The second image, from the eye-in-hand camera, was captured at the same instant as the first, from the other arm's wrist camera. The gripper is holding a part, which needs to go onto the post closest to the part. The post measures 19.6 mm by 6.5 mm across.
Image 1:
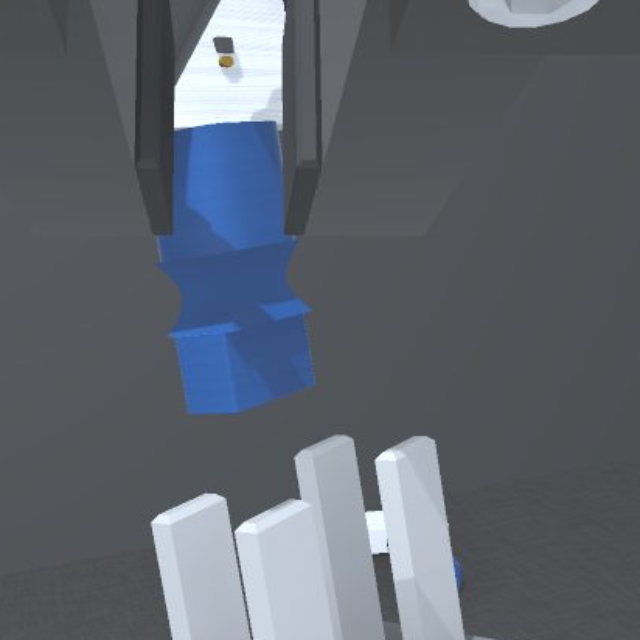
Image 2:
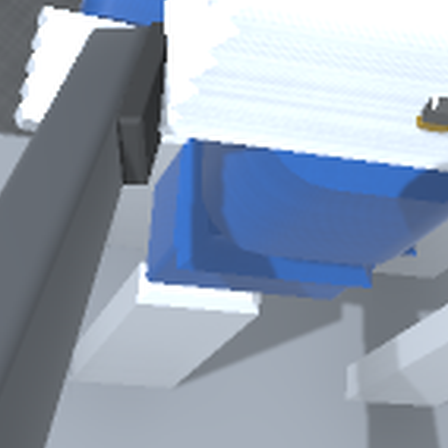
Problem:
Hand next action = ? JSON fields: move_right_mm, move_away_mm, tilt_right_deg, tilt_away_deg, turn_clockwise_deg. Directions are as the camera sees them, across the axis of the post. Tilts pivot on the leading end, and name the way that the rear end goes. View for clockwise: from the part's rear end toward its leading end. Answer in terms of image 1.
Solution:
{"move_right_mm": 0.1, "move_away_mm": 0.1, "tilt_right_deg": 0, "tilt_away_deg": 0, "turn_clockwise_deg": 0}
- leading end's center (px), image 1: (253, 399)
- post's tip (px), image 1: (272, 510)
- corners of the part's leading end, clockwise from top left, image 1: (186, 414), (267, 386), (317, 384), (236, 414)
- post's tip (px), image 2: (202, 285)
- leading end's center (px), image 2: (245, 241)
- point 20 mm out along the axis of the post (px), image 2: (236, 251)
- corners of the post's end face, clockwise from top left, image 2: (152, 270), (253, 280), (252, 300), (150, 291)
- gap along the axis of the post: 25.4 mm
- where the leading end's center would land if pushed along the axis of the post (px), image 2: (202, 285)
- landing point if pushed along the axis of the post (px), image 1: (272, 511)
